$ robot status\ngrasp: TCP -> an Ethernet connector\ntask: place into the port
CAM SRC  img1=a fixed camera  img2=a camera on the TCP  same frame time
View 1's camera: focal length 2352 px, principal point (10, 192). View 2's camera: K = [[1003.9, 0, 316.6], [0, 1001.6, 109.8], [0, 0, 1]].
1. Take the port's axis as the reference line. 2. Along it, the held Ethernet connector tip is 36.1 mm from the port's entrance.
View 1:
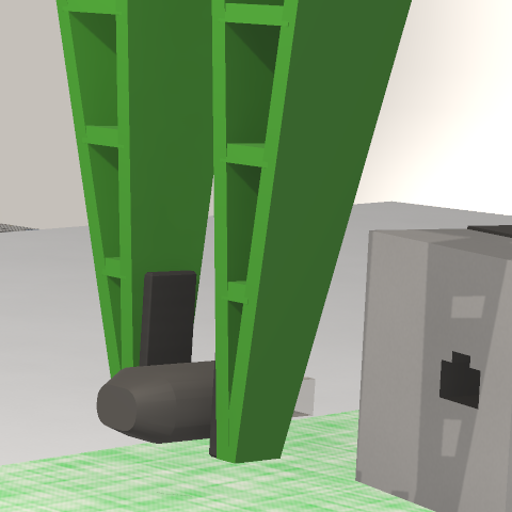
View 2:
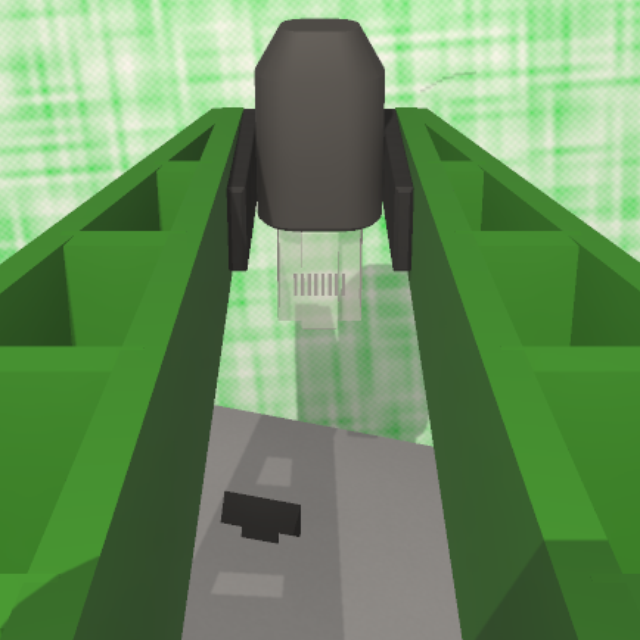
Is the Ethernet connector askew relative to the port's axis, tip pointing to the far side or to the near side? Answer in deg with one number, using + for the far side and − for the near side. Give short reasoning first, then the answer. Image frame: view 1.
Tip at (292, 391)
30 mm back along its center line: (168, 402)
If it were straight, that would be at (146, 398)
The difference has a component of 18.0 px to the near side
At about 2.77 px/mm, that's 18.0 / 2.77 = 6.5 mm
Its tail end leans asin(6.5 / 30) = 13° that way, so its tip points to the far side
=> 13

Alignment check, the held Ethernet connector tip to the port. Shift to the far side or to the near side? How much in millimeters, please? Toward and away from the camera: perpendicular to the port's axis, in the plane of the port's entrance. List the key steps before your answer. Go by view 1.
View 1: tip at (292, 391), port at (459, 384)
View 2: tip at (319, 310), port at (261, 513)
Let g be the gap along the axis, d the offset away from view 1's camera, and s the offset downward in view 1
s ≈ -0.2 mm
In view 1 it looks 29.8 mm out along the axis: 0.81 g + 0.59 d = 29.8
In view 2 it looks 1.0 mm across the axis (right is positive): 0.95 d - 0.32 s = 1.0
Solving: g = 36.1 mm, d = 1.0 mm
=> 1.0 mm to the near side

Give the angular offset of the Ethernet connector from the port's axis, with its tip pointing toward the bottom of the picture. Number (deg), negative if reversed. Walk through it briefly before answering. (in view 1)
Tip at (292, 391)
30 mm back along its center line: (168, 402)
If it were straight, that would be at (146, 398)
The difference has a component of 5.1 px toward the bottom of the picture
At about 5.76 px/mm, that's 5.1 / 5.76 = 0.9 mm
Its tail end leans asin(0.9 / 30) = 2° that way, so its tip points toward the top of the picture
=> -2
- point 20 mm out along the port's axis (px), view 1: (370, 388)
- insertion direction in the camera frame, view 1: [0.90, -0.01, 0.43]
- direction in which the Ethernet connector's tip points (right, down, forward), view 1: [0.79, -0.01, 0.62]
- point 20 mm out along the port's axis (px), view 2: (289, 403)
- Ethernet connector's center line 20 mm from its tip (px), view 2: (319, 180)
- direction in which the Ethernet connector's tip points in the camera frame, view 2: [0.00, 0.95, 0.32]
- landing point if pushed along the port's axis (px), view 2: (268, 514)
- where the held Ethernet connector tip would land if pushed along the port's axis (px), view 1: (456, 383)

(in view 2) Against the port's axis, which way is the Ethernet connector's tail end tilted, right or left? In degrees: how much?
12 deg left
